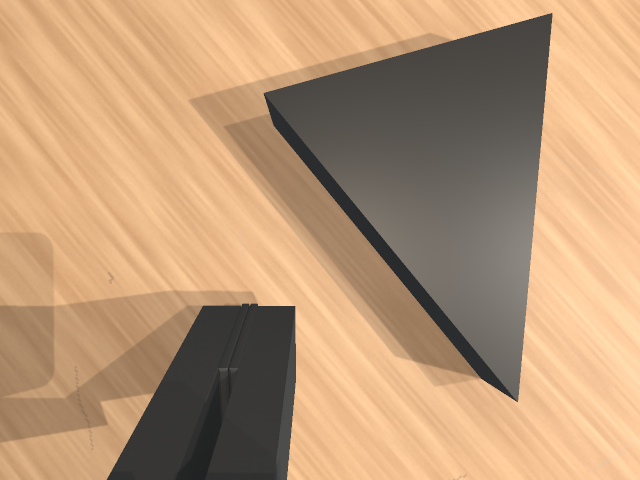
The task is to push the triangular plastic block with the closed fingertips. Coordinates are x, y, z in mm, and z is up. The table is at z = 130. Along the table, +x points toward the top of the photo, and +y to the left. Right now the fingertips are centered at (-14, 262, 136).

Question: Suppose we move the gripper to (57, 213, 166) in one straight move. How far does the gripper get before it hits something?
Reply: About 30 mm

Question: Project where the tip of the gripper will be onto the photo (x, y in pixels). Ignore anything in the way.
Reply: (468, 14)

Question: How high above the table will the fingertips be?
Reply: 36 mm

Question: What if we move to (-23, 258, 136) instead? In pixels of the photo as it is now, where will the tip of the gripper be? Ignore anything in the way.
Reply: (268, 375)

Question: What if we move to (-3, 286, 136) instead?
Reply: (162, 297)

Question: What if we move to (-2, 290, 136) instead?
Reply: (146, 292)

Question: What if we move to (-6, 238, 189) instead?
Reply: (365, 333)
